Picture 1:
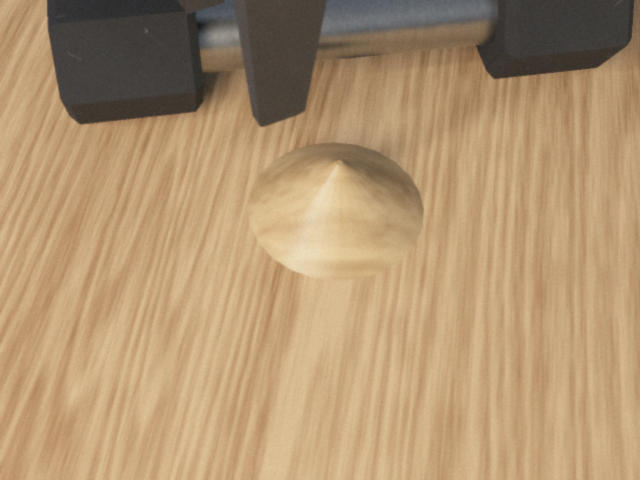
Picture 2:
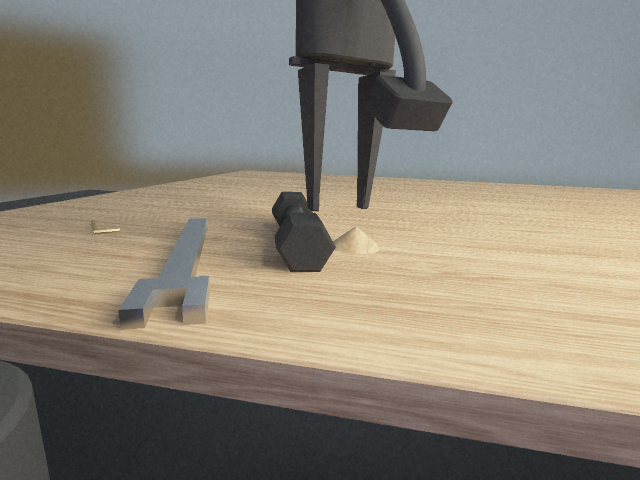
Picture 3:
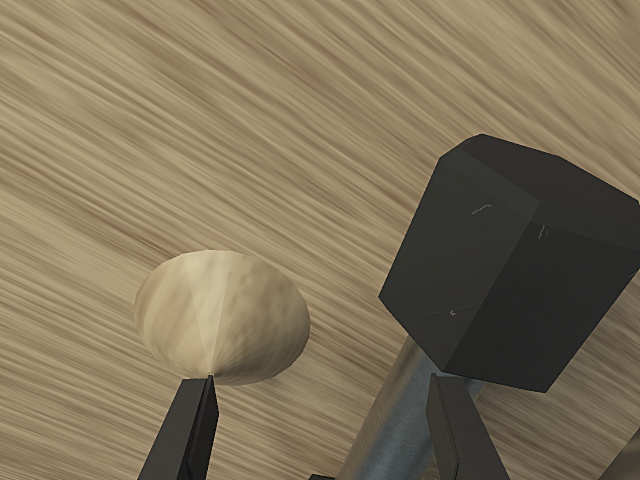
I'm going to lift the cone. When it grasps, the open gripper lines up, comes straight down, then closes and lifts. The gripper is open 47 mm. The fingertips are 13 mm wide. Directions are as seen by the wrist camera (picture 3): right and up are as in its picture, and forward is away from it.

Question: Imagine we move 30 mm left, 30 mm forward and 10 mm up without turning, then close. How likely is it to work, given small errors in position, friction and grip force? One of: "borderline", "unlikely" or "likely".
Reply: unlikely

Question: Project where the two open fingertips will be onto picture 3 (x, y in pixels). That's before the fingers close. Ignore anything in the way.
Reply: (131, 325) and (297, 324)

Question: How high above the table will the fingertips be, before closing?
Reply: 14 mm

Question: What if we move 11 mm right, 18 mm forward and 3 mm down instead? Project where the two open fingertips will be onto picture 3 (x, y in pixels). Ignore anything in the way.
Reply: (272, 385) and (455, 383)

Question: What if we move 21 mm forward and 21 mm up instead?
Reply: (233, 290) and (410, 288)

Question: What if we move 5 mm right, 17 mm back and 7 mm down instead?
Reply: (226, 459) and (477, 457)
